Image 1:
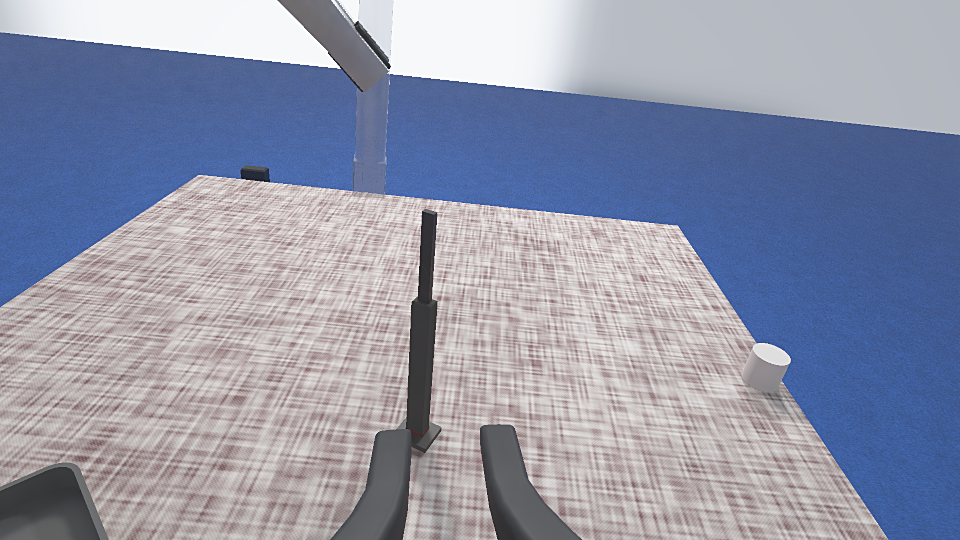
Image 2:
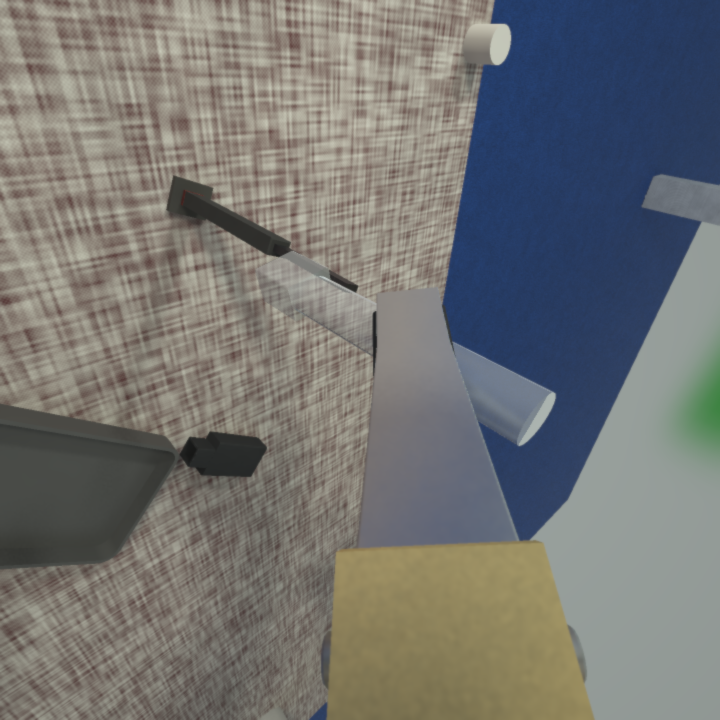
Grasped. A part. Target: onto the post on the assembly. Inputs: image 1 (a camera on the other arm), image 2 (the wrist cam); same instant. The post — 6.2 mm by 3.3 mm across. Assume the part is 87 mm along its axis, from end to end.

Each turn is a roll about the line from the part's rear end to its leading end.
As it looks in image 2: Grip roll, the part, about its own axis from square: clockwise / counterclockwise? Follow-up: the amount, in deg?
clockwise, 2.6°

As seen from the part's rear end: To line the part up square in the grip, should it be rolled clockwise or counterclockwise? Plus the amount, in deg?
counterclockwise, 2.6°

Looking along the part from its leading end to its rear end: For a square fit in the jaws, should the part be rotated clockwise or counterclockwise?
clockwise
